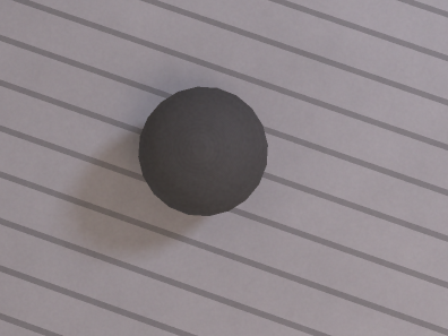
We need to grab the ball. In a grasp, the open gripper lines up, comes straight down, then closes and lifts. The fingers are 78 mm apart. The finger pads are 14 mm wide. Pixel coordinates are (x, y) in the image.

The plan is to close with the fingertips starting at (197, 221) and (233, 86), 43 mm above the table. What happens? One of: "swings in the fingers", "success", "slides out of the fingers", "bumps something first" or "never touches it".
success
